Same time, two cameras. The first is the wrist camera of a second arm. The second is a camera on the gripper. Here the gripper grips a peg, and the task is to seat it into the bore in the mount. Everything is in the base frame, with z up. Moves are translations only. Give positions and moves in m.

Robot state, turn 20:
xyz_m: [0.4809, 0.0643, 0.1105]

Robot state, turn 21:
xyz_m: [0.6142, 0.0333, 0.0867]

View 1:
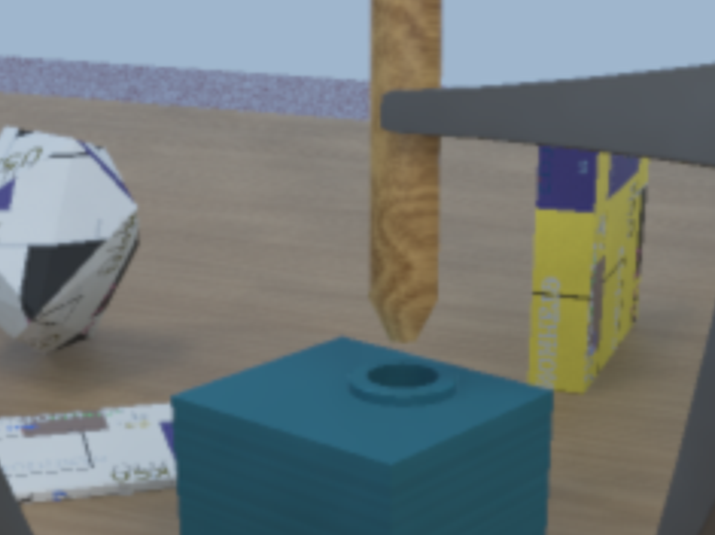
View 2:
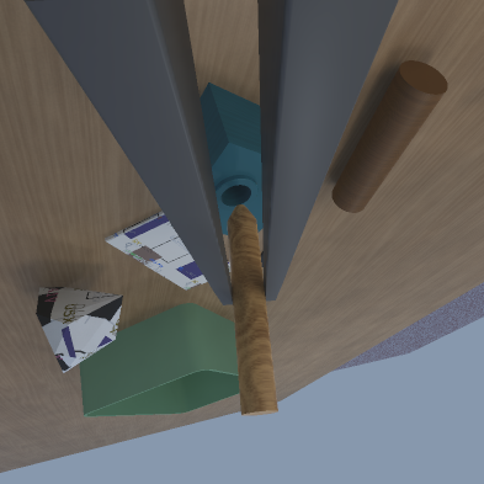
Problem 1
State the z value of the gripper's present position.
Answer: 0.0867 m
